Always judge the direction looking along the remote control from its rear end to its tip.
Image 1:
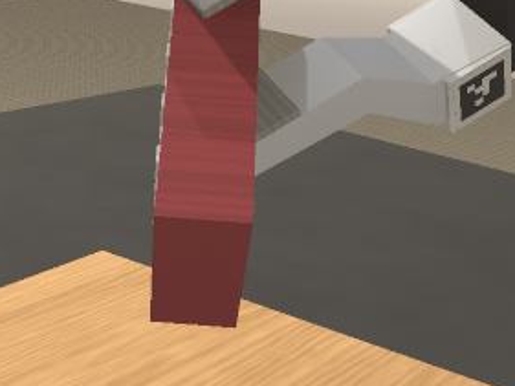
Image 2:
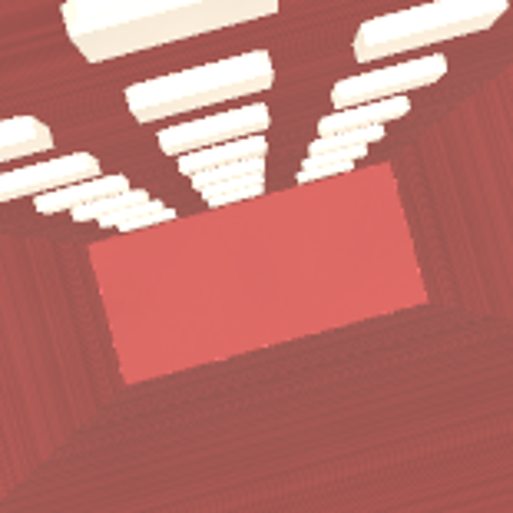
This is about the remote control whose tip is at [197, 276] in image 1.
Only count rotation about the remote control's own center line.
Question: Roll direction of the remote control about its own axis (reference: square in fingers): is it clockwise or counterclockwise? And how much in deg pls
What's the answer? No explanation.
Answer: Counterclockwise, 15°
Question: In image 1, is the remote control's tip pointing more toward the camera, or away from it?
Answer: Toward
